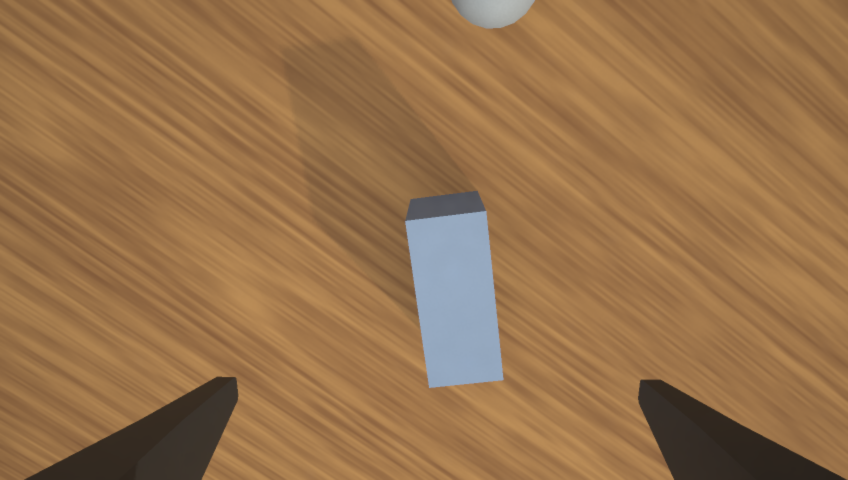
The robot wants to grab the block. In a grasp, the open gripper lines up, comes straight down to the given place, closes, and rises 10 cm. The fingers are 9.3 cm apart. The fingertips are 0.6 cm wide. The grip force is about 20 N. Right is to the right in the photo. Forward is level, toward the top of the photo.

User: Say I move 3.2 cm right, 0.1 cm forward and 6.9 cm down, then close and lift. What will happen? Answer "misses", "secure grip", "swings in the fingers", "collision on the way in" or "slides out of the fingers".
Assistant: secure grip
